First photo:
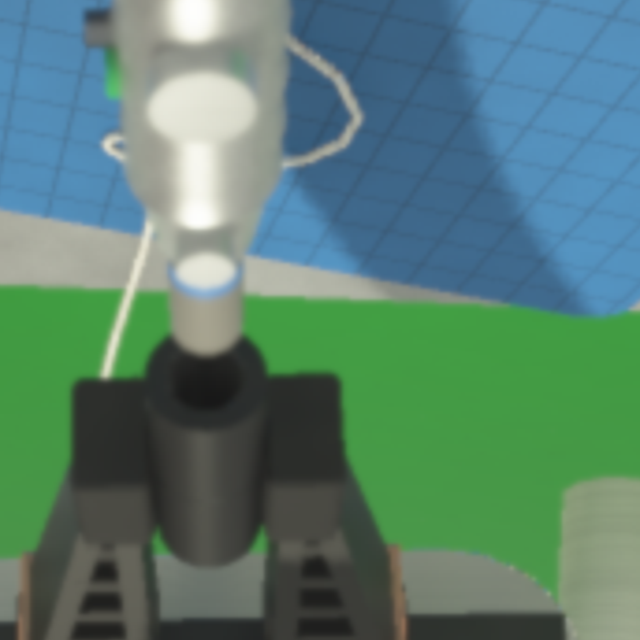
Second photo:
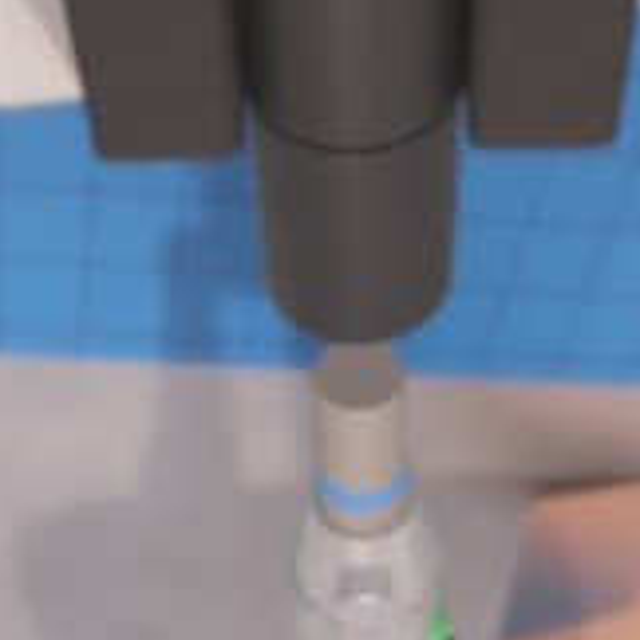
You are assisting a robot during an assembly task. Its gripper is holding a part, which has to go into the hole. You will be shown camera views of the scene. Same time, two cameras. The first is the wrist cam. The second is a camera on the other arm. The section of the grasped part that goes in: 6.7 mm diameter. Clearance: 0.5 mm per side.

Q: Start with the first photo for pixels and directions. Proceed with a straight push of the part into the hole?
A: Yes. It's lined up and straight, so slide it straight in.
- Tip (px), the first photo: [206, 324]
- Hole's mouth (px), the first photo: [205, 376]
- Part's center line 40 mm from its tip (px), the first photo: [200, 24]
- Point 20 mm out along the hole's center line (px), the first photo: [203, 263]
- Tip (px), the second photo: [358, 374]
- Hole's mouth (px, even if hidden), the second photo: [358, 268]
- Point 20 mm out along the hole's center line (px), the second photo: [363, 452]
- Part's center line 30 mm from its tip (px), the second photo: [365, 595]
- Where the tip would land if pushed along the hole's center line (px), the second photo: [355, 272]
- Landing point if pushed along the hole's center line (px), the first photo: [208, 379]
